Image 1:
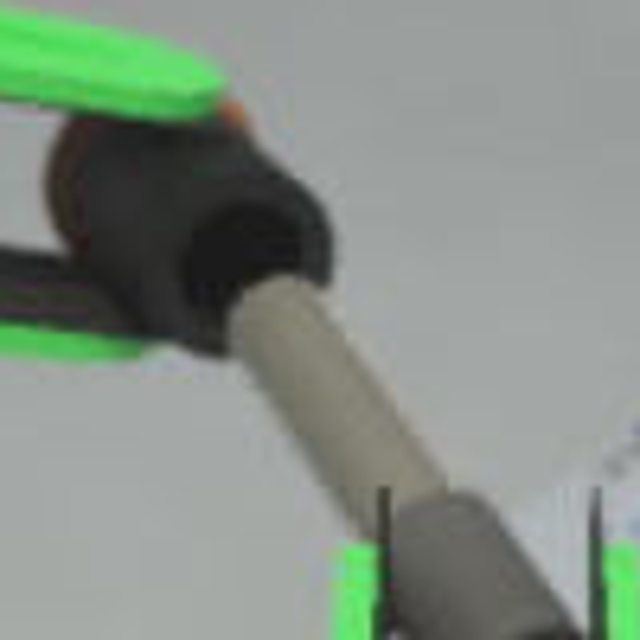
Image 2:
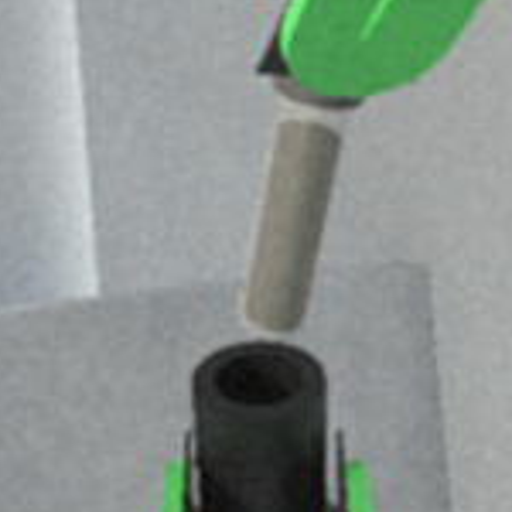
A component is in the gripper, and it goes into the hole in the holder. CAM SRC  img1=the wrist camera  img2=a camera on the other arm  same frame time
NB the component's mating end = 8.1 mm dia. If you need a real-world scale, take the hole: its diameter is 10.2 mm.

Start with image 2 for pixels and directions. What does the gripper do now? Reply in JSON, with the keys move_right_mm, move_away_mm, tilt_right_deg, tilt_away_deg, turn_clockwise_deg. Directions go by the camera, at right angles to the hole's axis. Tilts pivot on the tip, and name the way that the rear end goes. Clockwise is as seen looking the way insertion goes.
{"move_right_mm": -1.7, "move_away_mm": -0.6, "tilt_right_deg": -12, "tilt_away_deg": -5, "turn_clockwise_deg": 0}
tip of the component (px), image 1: [274, 319]
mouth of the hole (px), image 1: [241, 265]
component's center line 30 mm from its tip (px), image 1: [448, 574]
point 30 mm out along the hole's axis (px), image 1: [397, 419]
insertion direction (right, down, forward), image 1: [-0.40, -0.21, 0.89]
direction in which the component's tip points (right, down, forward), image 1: [-0.41, -0.41, 0.81]
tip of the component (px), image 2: [272, 324]
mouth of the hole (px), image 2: [258, 378]
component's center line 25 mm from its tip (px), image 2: [313, 115]
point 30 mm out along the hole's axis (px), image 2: [250, 138]
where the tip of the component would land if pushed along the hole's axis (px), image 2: [273, 375]
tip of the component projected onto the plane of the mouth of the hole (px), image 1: [243, 287]

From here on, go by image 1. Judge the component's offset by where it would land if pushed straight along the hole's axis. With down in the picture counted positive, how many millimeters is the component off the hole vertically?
1.8 mm

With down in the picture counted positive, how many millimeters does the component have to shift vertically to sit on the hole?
-1.8 mm
